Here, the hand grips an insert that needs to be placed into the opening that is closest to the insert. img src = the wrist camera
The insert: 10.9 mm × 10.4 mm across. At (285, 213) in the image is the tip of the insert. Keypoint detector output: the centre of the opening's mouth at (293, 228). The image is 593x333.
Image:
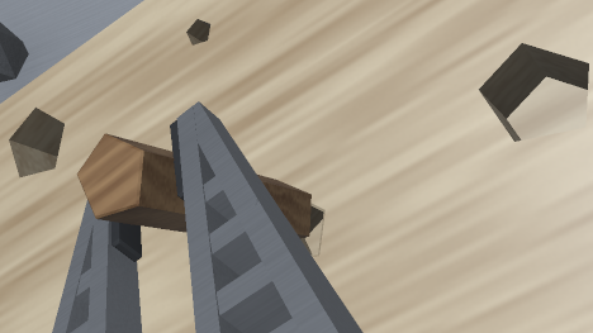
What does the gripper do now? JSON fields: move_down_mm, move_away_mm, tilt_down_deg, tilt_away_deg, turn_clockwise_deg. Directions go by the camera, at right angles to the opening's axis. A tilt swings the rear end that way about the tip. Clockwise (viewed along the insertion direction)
{"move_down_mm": 1.9, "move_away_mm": 1.2, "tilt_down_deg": -4, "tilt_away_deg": -1, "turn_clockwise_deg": 4}
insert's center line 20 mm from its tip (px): (225, 200)
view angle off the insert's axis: 26°
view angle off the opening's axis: 25°
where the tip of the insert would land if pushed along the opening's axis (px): (302, 220)
